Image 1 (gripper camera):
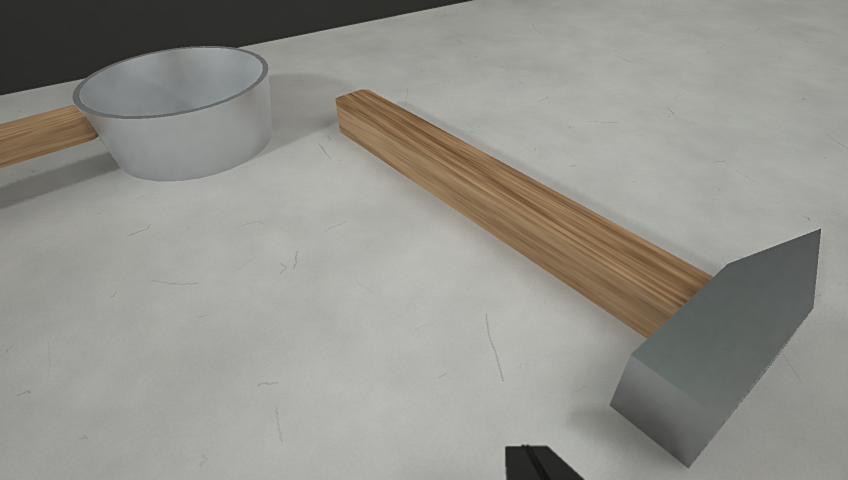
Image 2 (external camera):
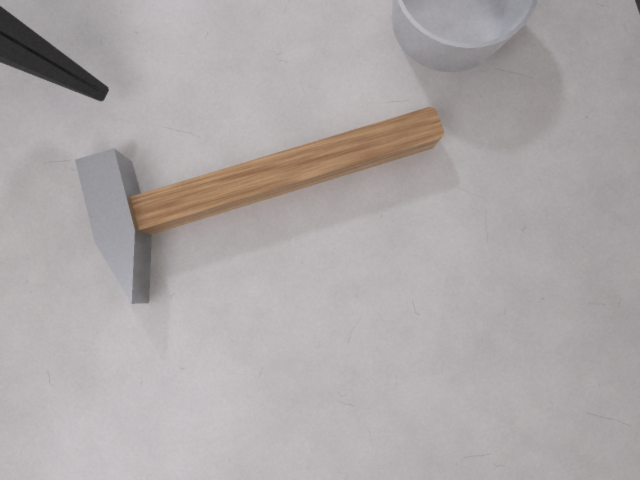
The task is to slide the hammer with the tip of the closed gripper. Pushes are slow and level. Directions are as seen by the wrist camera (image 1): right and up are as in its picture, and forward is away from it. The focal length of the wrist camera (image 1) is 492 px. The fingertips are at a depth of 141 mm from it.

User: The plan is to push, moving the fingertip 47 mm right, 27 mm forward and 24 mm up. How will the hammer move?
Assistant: It slides along with almost no turn.
